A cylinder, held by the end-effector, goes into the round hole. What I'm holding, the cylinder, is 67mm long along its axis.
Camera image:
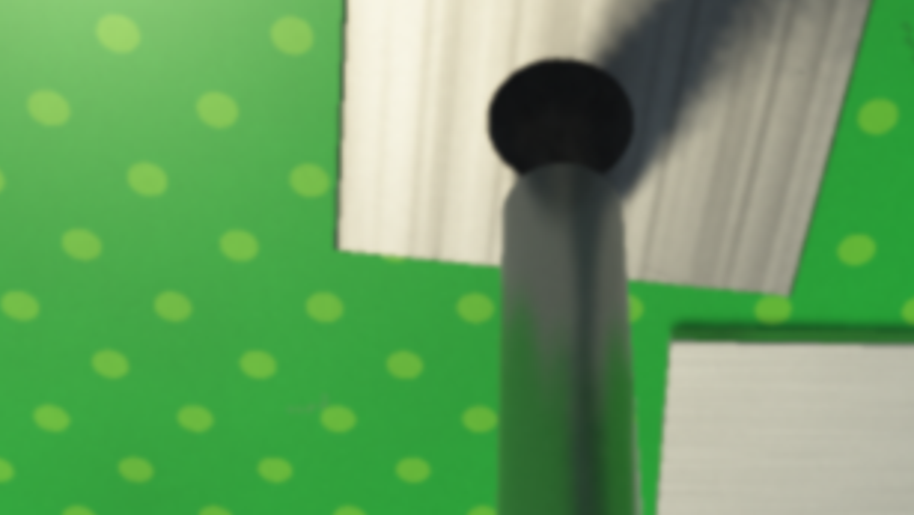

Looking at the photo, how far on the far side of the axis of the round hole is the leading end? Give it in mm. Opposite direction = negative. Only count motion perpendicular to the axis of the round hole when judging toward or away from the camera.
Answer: +6.0

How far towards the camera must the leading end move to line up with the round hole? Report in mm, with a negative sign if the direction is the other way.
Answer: +6.0

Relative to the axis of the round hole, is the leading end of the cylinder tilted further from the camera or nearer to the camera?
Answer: further

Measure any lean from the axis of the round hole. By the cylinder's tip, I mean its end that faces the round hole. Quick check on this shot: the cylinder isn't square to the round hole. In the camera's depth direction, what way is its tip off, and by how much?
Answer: Away from the camera, 2°

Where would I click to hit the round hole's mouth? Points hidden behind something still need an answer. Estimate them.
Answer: [560, 123]

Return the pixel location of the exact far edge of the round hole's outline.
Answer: [561, 186]

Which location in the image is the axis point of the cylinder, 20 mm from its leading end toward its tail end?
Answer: [566, 387]

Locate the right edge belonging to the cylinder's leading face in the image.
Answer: [623, 216]

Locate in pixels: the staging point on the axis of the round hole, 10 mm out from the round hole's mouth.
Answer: [561, 206]

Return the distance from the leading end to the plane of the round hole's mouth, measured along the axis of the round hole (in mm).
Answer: 3.1

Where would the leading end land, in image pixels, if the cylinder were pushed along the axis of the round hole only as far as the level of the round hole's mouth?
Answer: [562, 192]

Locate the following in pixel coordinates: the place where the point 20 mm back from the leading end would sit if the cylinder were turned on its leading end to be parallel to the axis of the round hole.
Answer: [565, 396]
